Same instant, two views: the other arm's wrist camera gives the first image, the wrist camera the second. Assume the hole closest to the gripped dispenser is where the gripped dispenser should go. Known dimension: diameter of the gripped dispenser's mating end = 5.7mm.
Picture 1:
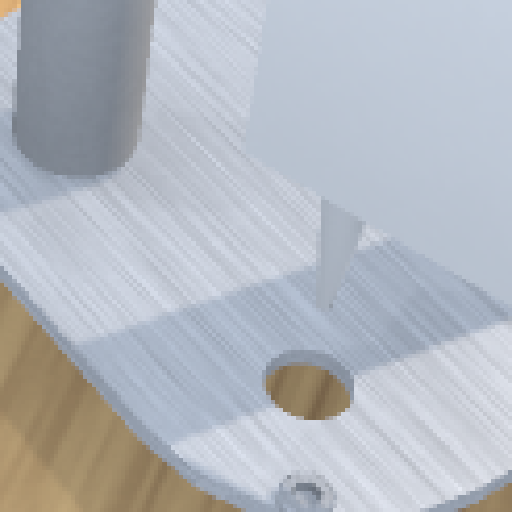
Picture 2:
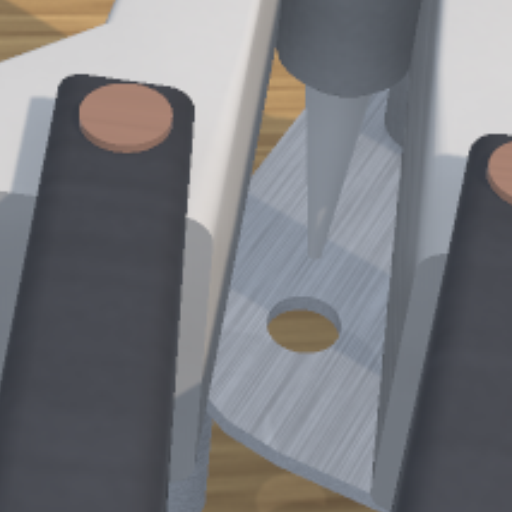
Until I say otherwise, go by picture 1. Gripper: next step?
It's lined up and straight, so slide it straight in.
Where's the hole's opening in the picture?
(309, 384)
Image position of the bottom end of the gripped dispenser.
(323, 304)
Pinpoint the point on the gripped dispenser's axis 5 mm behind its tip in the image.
(334, 258)
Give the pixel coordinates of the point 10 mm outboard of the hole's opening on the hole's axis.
(329, 295)
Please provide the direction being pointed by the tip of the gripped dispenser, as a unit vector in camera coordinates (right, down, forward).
[0.00, 0.72, 0.70]
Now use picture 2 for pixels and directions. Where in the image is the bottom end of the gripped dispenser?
(314, 254)
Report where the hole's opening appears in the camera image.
(304, 324)
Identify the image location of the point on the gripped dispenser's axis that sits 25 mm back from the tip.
(347, 26)
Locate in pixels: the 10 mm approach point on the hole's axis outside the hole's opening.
(315, 246)
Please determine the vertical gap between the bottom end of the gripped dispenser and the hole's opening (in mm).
8.8 mm
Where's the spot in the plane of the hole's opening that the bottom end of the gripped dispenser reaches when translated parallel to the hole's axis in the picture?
(305, 322)
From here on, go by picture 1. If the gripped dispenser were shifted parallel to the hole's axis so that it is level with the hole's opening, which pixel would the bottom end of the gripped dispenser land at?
(306, 381)
